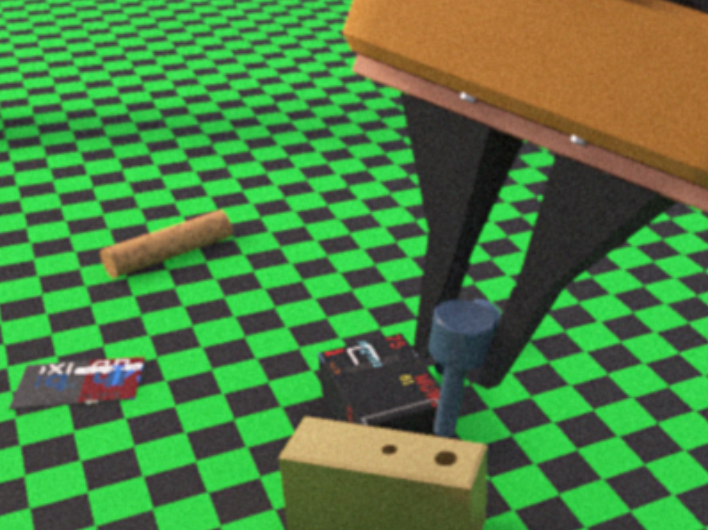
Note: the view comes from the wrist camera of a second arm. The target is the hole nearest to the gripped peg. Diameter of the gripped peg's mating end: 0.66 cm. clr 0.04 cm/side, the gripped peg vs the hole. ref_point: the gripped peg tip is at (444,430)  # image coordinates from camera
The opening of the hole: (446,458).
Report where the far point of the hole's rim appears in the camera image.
(445,450)

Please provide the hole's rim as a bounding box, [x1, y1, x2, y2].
[434, 450, 457, 466]

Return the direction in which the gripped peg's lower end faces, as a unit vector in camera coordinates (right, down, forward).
[-0.19, 0.84, 0.51]

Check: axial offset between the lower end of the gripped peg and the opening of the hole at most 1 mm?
no

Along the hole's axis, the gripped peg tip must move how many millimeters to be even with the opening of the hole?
11.5 mm

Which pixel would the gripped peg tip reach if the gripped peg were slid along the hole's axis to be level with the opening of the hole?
(445,459)

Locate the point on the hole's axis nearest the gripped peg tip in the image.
(445,429)

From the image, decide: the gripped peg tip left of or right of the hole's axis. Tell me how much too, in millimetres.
left, 0.3 mm

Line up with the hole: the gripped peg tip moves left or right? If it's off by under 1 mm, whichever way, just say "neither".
neither

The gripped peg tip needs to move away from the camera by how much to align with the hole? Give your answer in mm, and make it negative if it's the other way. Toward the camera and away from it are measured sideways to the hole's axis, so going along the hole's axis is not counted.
+0.5

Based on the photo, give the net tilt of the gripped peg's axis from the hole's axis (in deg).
9°
